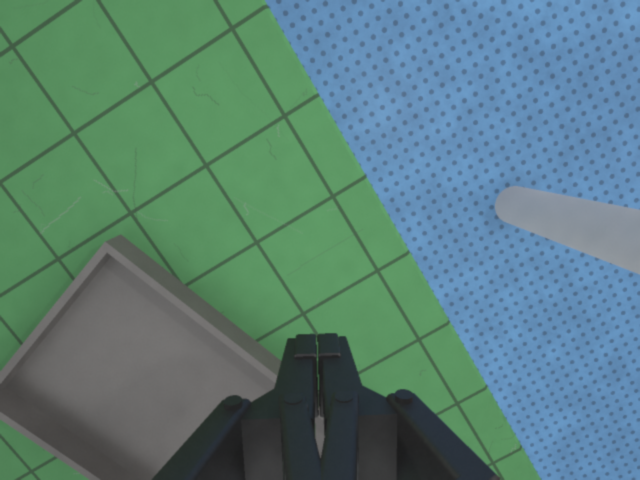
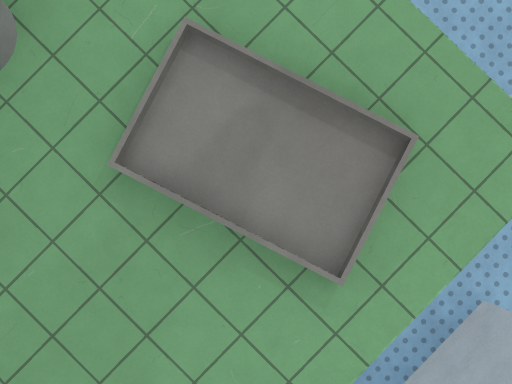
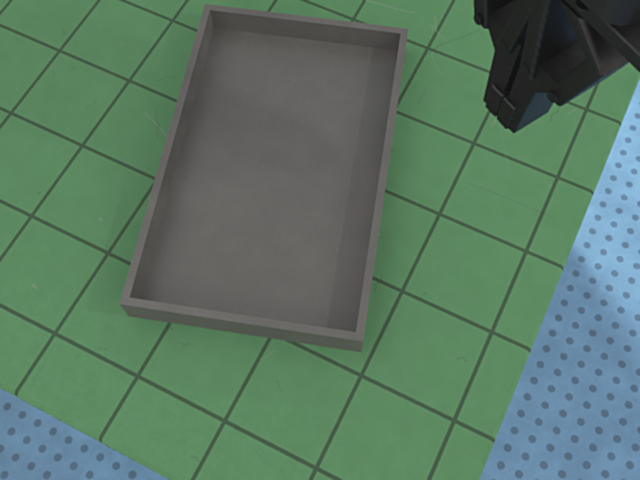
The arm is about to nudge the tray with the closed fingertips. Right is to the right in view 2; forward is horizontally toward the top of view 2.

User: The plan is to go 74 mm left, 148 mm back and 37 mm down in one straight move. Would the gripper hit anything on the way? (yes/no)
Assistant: no
